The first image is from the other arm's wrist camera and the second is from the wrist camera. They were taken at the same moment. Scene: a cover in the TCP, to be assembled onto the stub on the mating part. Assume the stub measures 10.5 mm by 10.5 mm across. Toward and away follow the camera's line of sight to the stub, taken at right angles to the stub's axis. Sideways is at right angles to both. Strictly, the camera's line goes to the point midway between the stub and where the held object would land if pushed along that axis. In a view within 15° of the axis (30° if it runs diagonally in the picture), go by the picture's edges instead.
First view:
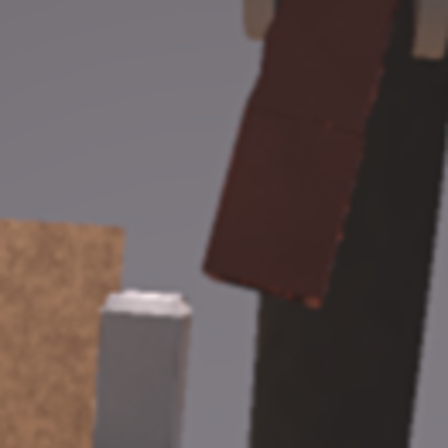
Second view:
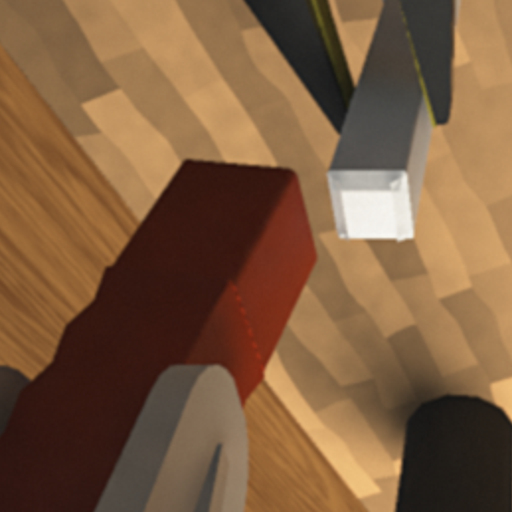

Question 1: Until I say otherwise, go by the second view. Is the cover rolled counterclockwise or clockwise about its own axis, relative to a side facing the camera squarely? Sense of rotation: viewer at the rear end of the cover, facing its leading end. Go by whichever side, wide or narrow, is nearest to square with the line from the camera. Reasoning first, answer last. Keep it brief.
Across its leading end, its midline runs from (198, 205) to (308, 216)
Square to the camera, that would run from (198, 179) to (305, 241)
So it's rolled about 35° counterclockwise
So: counterclockwise
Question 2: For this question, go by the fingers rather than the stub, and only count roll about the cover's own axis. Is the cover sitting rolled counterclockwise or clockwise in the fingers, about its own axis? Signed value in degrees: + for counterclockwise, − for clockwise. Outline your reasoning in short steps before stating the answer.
Across its leading end, its midline runs from (198, 205) to (308, 216)
Square in the fingers, that would run from (198, 205) to (309, 216)
So it's rolled about 0°
So: 0
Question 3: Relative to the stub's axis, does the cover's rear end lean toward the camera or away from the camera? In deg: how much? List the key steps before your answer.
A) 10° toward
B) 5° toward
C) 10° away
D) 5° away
If it were straight, the cover would be seen about 35° from end-on
It's seen about 45° from end-on
Its rear end leans 45 - 35 = 10° away from the camera, so its leading end points toward the camera
So: C
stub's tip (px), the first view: (148, 295)
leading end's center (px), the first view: (262, 290)
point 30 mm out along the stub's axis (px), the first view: (168, 68)
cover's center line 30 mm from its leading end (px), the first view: (321, 70)
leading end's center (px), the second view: (253, 211)
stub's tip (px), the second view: (369, 213)
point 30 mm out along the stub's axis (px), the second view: (333, 358)
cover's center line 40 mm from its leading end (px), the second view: (117, 449)
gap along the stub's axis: 2.0 mm
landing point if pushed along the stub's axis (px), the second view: (256, 203)
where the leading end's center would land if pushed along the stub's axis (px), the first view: (261, 306)
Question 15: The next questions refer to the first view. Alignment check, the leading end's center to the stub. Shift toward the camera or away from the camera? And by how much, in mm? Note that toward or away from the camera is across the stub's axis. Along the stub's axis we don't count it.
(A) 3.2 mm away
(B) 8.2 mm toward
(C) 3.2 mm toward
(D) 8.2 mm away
A
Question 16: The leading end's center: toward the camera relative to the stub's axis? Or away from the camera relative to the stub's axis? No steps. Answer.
toward
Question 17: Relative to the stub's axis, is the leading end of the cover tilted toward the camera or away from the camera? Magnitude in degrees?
toward, 5°
